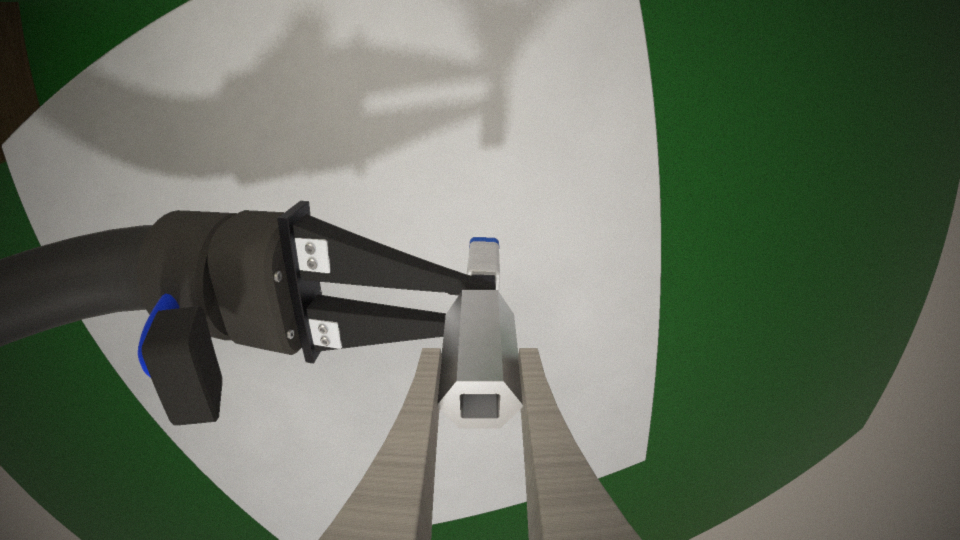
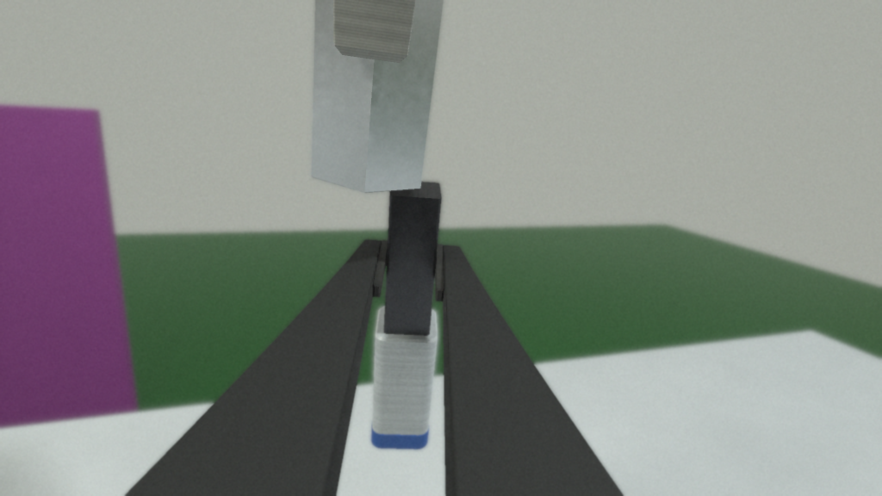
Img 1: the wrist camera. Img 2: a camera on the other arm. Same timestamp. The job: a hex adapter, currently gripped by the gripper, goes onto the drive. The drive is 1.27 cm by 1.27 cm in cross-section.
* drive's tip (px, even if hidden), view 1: (481, 331)
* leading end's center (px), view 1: (480, 313)
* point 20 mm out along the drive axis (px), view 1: (480, 361)
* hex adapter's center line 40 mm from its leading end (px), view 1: (480, 384)
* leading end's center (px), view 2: (368, 174)
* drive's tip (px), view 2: (415, 188)
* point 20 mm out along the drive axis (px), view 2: (421, 106)
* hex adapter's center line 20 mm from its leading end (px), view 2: (374, 89)
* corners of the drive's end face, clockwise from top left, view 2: (391, 178), (440, 182), (442, 198), (388, 195)
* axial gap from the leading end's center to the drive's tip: 3.0 mm
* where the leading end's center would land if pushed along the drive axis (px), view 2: (368, 186)
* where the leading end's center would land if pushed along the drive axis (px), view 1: (480, 309)

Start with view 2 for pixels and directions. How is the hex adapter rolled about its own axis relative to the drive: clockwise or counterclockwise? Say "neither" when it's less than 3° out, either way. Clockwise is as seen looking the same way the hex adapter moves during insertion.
neither

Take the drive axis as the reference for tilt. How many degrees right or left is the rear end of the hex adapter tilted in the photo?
3.0° right.

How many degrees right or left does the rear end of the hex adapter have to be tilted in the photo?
3.0° left.

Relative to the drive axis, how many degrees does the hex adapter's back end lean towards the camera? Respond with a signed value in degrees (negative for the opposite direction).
-1.3

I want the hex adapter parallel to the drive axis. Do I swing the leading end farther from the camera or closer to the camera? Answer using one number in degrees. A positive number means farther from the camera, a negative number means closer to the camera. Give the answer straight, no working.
1.3

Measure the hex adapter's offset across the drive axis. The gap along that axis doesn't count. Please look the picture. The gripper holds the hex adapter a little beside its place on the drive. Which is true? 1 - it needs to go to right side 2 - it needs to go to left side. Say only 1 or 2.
1

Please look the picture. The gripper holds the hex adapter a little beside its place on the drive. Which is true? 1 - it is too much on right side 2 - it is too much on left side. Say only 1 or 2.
2

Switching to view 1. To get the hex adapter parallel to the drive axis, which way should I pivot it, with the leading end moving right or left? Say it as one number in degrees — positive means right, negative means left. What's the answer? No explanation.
1.3
